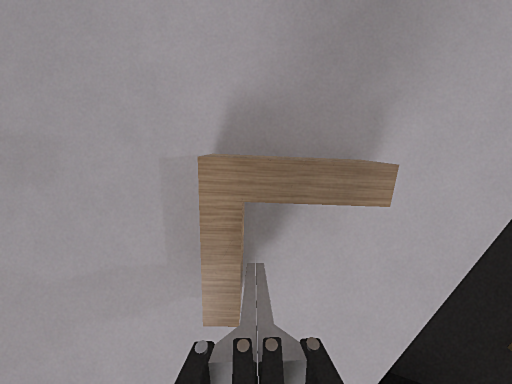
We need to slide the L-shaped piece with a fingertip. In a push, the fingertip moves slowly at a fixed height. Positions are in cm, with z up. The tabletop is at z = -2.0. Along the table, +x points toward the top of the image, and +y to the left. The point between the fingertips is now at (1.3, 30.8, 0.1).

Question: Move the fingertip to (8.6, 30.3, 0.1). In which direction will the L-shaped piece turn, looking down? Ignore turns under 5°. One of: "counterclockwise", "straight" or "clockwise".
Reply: straight

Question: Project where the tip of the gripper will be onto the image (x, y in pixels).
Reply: (263, 160)

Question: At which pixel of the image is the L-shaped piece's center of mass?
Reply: (260, 212)

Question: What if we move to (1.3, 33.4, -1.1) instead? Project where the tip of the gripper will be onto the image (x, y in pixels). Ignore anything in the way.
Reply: (218, 264)
